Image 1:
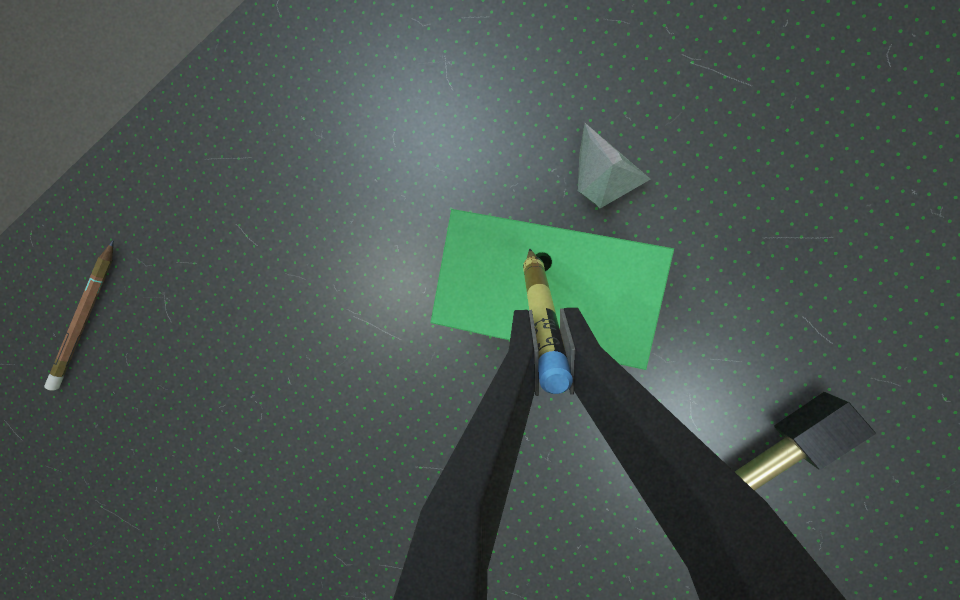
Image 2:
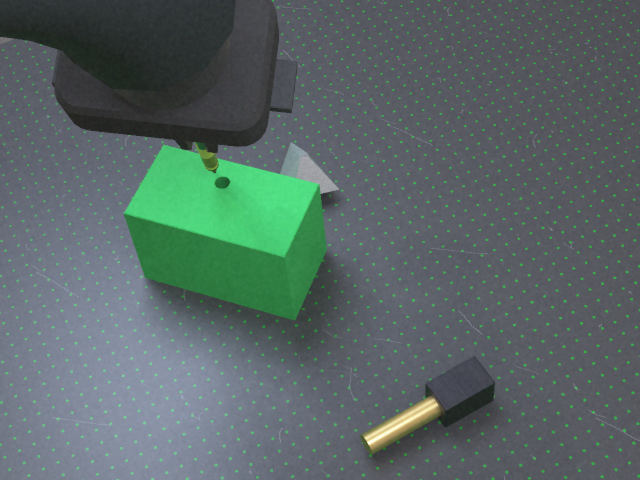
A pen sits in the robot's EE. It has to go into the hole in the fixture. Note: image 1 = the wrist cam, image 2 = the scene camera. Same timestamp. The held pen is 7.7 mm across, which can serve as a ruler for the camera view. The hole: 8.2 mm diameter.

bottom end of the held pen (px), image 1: [530, 249]
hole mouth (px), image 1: [541, 262]
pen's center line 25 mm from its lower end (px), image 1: [534, 273]
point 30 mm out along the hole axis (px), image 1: [540, 259]
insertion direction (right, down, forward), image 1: [0.16, -0.06, 0.99]
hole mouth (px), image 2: [222, 182]
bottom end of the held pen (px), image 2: [215, 172]
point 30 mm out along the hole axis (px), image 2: [214, 146]
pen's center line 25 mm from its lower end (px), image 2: [210, 160]
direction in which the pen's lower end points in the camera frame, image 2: [0.02, 0.20, 0.98]
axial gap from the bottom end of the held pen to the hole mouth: 1 mm
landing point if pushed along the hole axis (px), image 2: [215, 174]
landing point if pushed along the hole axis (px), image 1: [530, 249]
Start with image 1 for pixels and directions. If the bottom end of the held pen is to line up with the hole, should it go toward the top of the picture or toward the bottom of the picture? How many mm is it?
5 mm down
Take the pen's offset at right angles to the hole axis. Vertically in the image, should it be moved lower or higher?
Lower
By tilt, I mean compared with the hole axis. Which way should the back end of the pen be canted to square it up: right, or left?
It should be canted left.
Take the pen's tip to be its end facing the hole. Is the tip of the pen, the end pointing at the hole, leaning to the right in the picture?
No
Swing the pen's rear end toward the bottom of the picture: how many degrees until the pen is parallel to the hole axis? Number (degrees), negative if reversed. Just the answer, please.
-24
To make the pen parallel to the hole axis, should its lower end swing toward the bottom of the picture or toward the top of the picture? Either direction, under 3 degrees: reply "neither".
down
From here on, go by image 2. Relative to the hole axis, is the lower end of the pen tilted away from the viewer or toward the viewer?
away
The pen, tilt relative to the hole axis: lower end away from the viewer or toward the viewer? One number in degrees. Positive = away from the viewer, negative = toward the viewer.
24
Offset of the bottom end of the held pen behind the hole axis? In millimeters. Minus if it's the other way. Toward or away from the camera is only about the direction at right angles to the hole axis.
7
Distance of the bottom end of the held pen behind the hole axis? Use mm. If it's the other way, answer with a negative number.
7
